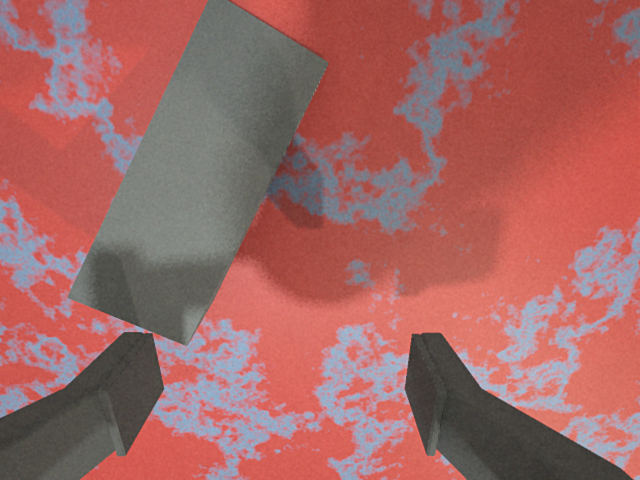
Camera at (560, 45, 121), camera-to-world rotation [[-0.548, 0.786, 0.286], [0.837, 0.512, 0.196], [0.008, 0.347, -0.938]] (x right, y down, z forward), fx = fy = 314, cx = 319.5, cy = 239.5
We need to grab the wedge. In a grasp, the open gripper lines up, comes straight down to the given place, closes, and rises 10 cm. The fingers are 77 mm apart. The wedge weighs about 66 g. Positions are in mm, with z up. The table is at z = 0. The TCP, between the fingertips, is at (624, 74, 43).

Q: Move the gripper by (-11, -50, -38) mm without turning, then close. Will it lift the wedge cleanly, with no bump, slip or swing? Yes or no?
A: Yes

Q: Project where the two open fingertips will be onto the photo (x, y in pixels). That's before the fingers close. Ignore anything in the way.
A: (94, 213) and (296, 214)

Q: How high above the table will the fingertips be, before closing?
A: 5 mm

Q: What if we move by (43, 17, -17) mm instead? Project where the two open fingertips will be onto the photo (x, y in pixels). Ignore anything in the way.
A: (175, 420) and (362, 420)
